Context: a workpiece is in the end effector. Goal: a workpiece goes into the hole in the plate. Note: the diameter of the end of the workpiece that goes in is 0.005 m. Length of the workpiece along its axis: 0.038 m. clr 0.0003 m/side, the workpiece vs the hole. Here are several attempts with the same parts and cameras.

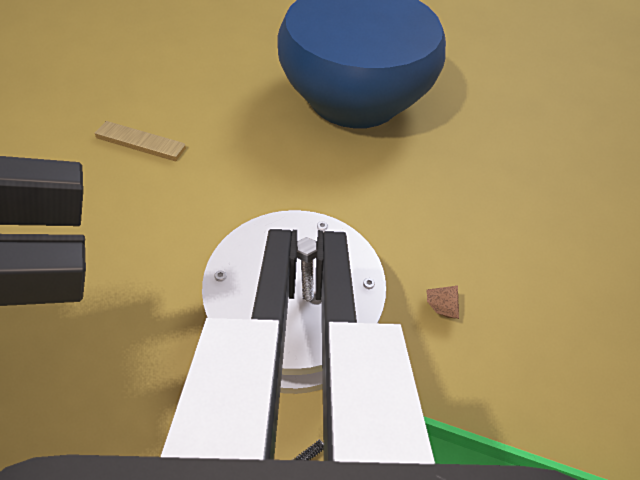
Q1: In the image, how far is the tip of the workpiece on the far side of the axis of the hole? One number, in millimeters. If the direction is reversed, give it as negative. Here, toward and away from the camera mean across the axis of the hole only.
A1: 0.4

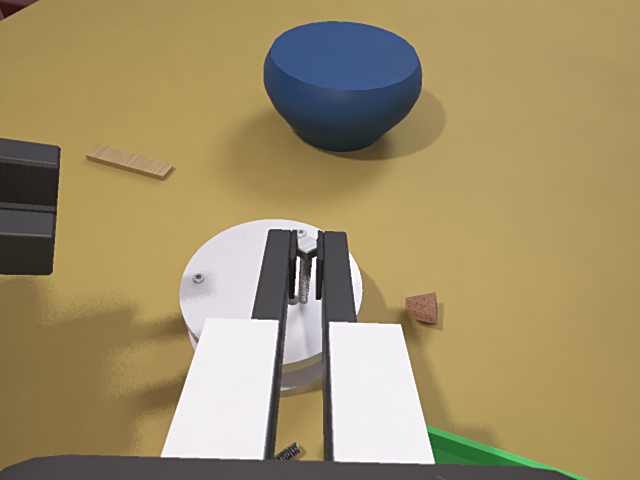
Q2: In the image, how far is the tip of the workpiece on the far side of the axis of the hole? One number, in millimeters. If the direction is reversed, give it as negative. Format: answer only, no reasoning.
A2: -2.1

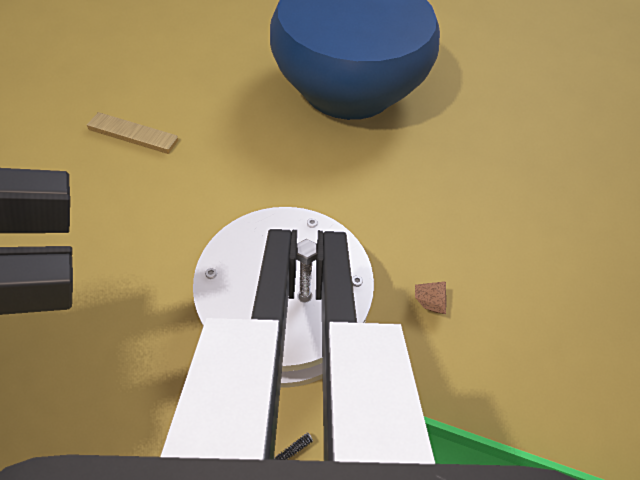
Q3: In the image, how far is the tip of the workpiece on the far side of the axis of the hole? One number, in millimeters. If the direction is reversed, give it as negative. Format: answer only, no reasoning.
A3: 0.0

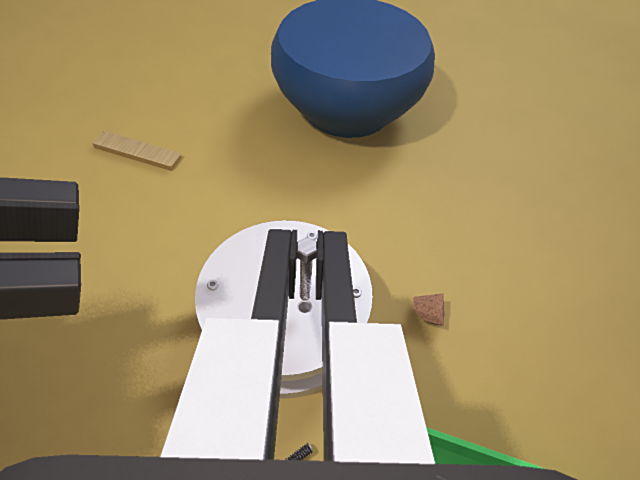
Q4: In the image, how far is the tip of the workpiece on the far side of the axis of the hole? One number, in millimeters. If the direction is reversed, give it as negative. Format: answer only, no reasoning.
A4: 0.0

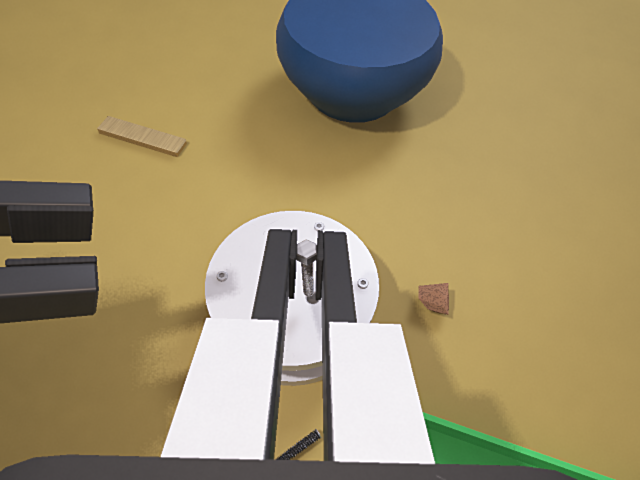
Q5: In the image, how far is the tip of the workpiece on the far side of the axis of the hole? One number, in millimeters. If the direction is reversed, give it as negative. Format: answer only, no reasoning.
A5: -2.2

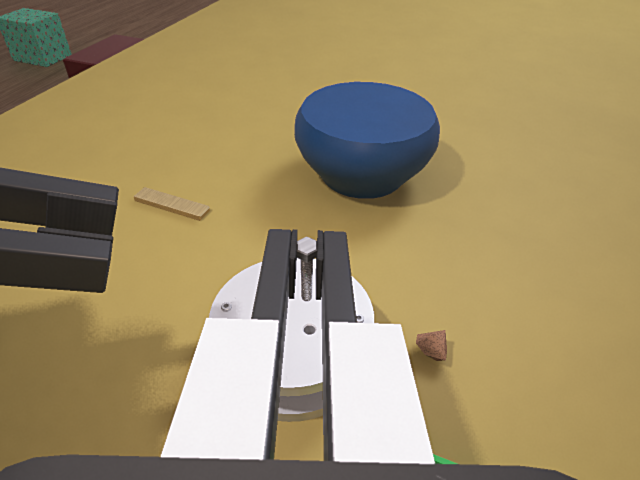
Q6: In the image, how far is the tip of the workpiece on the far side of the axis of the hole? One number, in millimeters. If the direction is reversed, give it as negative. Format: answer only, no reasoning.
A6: -4.1

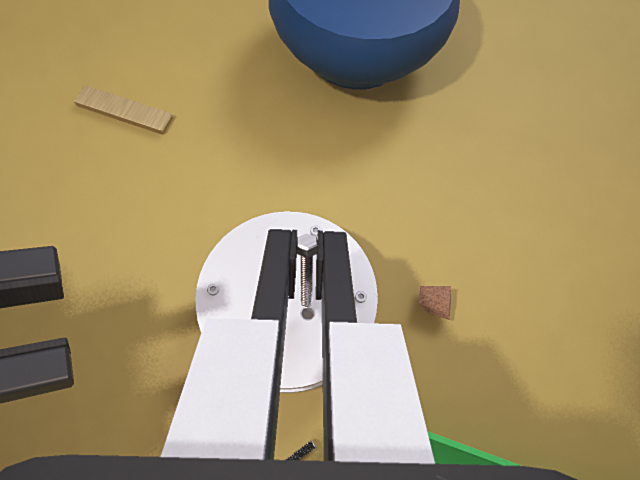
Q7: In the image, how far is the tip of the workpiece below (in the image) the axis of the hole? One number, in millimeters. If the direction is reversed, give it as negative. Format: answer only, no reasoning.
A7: -2.2
